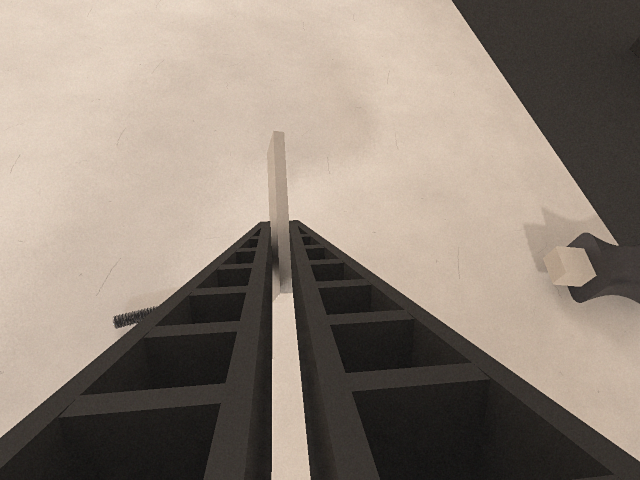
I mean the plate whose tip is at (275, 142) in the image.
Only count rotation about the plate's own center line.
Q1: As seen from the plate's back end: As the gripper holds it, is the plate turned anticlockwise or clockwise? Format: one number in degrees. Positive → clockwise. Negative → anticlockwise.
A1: 12
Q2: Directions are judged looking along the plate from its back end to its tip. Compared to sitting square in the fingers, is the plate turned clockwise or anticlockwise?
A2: clockwise
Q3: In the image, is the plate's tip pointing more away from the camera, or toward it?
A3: away
